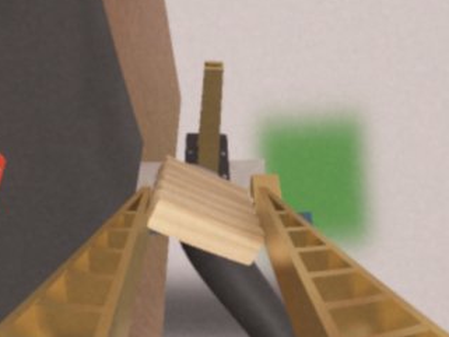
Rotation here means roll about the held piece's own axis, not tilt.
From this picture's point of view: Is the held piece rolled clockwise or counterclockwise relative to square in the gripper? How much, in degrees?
clockwise, 24°
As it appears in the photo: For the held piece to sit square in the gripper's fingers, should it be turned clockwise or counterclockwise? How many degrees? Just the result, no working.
counterclockwise, 24°
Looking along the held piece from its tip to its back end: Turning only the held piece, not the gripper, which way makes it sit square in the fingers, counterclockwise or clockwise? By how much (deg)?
clockwise, 24°
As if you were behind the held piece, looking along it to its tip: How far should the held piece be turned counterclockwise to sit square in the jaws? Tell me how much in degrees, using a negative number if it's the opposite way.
24
